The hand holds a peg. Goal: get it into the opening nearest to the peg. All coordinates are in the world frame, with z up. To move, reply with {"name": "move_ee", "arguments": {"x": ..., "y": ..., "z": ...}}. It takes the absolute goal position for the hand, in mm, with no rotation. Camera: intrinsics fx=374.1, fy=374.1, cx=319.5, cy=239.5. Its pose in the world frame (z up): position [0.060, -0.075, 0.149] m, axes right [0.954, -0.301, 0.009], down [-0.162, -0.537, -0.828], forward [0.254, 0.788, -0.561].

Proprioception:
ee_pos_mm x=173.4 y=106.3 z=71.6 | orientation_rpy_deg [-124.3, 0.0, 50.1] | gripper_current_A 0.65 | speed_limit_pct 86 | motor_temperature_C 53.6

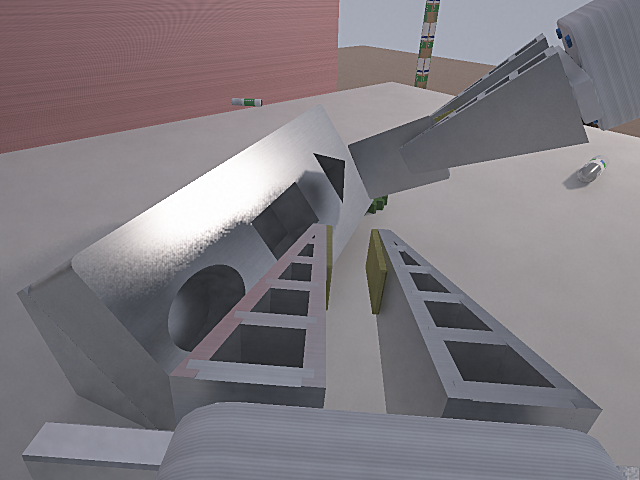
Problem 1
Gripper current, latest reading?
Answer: 0.65 A
